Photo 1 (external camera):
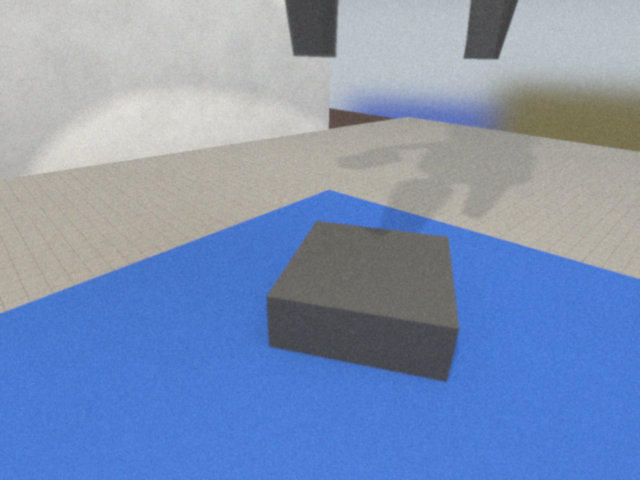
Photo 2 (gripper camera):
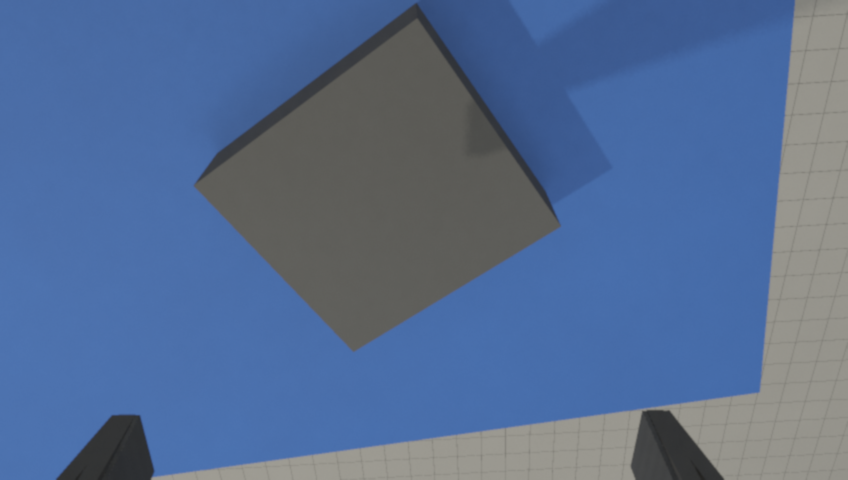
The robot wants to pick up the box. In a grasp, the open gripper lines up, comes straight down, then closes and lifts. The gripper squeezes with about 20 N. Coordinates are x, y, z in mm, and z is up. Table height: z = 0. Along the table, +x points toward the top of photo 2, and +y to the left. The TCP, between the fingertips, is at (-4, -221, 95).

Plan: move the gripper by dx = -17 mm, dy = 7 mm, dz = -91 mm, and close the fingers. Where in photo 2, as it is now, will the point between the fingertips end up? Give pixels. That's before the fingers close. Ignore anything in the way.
(376, 252)

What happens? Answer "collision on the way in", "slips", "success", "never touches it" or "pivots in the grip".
slips

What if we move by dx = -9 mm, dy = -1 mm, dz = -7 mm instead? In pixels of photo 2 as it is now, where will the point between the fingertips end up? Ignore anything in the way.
(403, 448)

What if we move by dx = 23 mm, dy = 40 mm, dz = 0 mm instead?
(92, 318)

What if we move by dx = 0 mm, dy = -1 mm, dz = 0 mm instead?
(403, 441)

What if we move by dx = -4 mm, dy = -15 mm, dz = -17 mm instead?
(478, 385)
